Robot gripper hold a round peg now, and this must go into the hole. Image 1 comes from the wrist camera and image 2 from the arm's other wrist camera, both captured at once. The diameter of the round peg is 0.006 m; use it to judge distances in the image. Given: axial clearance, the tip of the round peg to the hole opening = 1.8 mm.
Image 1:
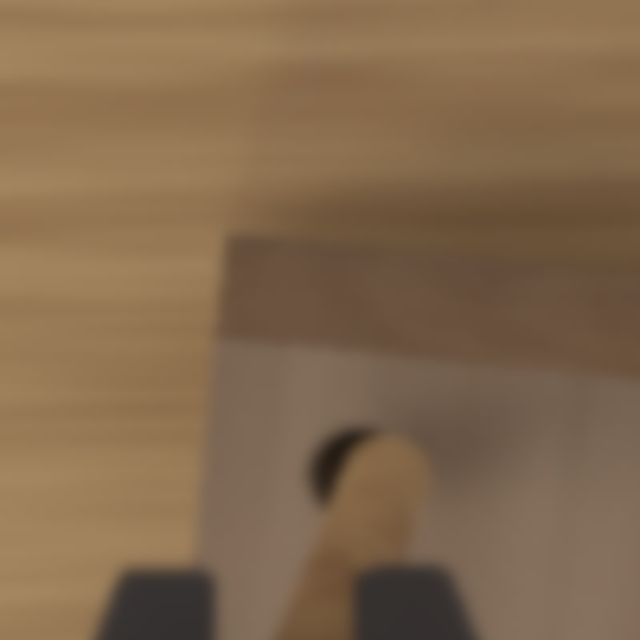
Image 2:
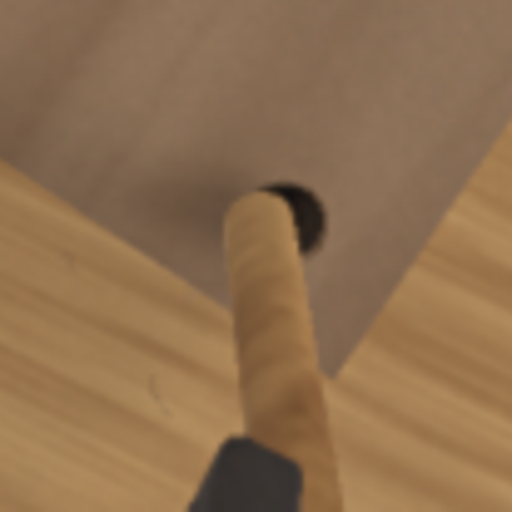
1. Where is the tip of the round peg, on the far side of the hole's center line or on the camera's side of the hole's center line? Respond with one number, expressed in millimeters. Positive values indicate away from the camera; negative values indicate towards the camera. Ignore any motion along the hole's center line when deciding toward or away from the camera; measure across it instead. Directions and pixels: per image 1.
-0.1

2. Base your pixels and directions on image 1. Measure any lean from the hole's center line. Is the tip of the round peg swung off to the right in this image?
Yes.

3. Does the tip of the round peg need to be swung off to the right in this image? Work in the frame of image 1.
No.
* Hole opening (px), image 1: (357, 474)
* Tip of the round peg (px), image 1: (388, 476)
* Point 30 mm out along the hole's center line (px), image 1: (372, 624)
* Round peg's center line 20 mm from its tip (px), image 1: (353, 572)
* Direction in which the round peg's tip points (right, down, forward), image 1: [0.18, -0.15, 0.97]
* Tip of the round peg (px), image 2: (258, 226)
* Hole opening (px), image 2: (284, 224)
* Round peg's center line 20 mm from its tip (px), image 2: (278, 365)
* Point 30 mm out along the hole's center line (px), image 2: (261, 420)
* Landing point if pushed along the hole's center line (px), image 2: (259, 216)
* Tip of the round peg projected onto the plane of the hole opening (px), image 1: (387, 469)

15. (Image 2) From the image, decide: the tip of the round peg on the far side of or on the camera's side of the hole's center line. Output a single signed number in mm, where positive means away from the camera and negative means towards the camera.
-0.4
